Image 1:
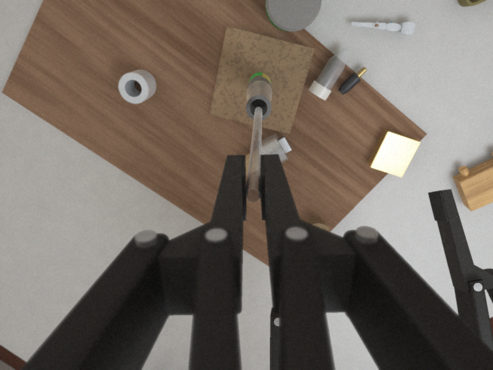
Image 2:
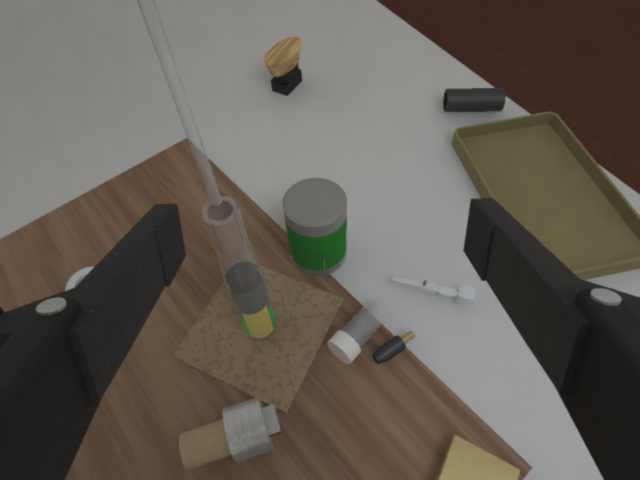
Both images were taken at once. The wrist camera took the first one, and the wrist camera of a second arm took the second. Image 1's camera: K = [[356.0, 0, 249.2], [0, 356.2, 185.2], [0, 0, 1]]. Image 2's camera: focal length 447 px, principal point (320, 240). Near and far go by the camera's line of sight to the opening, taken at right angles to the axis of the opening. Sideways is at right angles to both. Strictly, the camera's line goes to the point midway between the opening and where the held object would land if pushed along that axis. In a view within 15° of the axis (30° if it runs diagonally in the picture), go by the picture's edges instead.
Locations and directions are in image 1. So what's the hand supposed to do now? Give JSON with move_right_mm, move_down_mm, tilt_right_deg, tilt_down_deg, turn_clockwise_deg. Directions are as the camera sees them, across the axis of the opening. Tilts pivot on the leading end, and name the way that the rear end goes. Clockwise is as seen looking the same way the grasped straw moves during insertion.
{"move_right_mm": 0.0, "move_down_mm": -0.3, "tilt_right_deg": 0, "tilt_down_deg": 0, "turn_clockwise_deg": 0}
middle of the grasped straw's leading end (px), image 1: (258, 110)
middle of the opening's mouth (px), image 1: (258, 108)
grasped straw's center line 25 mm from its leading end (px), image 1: (257, 118)
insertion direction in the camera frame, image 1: [0.03, -0.40, 0.92]
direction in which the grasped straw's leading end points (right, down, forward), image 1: [0.04, -0.40, 0.92]
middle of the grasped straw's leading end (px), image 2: (216, 201)
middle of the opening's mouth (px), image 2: (220, 210)
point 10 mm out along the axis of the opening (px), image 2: (215, 196)
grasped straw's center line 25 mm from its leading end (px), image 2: (202, 162)
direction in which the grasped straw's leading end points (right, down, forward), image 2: [0.04, 0.59, 0.81]
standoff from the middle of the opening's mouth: 6.9 mm
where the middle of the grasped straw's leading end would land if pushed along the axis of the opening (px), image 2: (219, 210)
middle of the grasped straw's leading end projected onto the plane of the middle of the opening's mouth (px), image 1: (258, 108)
